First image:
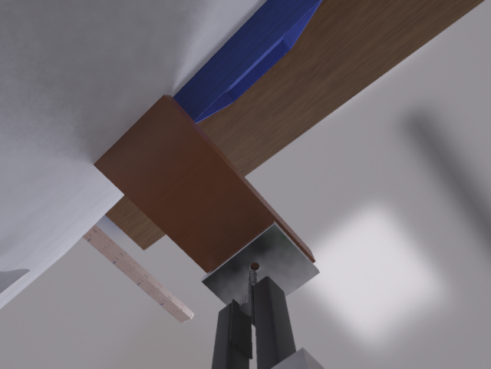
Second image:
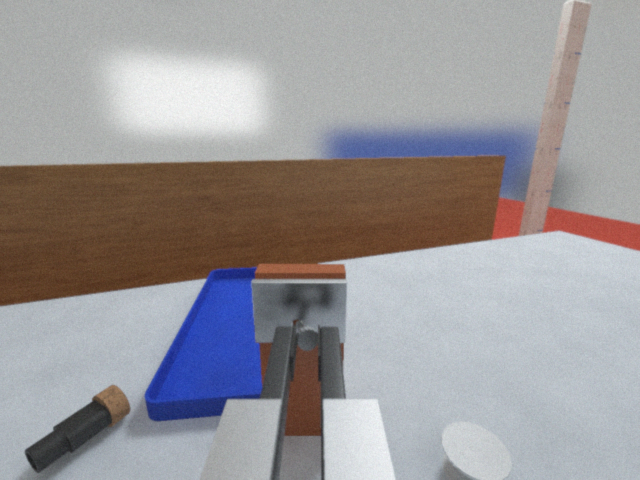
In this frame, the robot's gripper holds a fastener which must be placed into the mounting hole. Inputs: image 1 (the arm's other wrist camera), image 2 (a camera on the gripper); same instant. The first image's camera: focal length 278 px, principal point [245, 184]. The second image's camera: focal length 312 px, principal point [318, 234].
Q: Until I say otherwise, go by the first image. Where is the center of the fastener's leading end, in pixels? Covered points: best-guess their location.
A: [253, 272]

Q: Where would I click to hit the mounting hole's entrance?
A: [254, 267]

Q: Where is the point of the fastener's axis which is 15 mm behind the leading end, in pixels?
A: [252, 296]

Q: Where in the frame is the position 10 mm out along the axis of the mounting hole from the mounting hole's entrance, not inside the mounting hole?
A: [255, 277]

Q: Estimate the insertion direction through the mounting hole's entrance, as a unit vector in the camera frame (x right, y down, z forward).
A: [0.00, -0.28, 0.96]

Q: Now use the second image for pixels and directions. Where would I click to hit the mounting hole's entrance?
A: [296, 323]

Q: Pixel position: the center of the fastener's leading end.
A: [299, 324]

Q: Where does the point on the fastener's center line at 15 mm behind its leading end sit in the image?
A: [305, 334]

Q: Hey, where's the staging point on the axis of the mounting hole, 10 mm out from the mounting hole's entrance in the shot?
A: [295, 333]

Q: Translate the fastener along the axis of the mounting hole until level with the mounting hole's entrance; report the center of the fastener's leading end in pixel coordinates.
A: [300, 322]

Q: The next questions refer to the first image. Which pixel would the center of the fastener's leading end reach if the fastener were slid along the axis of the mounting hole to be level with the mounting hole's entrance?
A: [253, 270]

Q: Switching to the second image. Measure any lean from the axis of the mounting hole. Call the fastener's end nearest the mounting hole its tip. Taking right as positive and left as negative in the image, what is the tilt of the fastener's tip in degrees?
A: -14°

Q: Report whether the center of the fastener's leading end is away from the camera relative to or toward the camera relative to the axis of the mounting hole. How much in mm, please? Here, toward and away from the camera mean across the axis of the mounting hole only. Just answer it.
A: 1.4 mm toward

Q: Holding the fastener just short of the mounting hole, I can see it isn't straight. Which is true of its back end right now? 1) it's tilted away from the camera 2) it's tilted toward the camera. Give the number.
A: 2

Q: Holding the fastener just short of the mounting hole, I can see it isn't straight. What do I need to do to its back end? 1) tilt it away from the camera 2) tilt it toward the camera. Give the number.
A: 1

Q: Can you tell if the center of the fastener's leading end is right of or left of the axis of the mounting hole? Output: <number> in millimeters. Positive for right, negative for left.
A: +2.0

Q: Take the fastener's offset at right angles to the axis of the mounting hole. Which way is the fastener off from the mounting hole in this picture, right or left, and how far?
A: Right, 2.0 mm

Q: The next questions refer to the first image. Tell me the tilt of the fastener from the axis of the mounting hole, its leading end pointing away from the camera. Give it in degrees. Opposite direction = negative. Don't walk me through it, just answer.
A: -17

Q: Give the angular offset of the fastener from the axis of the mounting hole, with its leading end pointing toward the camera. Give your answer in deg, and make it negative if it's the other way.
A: +17

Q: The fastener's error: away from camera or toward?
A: Away from the camera.

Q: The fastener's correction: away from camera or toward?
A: Toward the camera.
